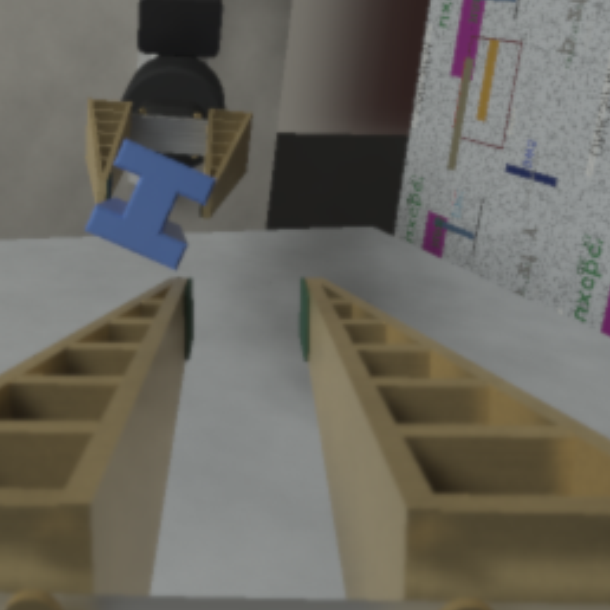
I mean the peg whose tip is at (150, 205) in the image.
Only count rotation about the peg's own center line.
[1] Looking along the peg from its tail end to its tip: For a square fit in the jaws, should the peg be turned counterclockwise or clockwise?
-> clockwise

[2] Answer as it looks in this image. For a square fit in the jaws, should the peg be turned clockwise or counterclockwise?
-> counterclockwise

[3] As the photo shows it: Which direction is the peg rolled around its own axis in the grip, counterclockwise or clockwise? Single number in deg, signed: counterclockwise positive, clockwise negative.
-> -19

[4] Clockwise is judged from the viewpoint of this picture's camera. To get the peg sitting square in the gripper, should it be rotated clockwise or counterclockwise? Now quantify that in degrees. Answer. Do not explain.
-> 19° counterclockwise

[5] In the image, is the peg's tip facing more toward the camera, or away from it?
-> toward
